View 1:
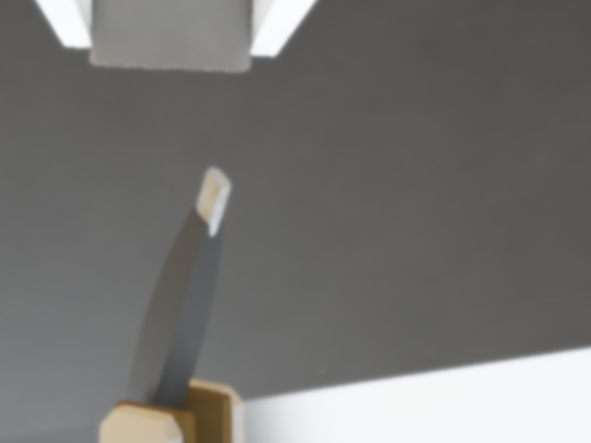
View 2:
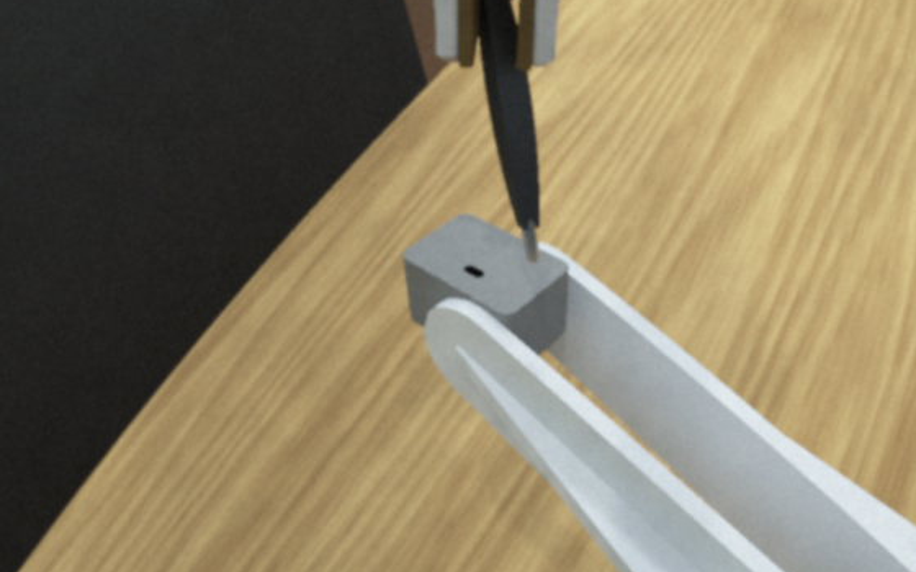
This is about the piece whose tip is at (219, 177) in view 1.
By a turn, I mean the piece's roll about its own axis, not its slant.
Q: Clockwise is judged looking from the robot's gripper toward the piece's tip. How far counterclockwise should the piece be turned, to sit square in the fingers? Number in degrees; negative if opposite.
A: -20
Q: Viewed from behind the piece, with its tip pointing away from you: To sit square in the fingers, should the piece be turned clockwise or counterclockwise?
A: Clockwise
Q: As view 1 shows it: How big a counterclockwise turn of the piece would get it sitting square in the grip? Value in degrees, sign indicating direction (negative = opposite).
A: 20
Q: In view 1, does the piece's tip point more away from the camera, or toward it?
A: Toward
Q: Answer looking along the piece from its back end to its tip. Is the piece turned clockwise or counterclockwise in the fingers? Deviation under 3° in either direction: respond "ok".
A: Counterclockwise
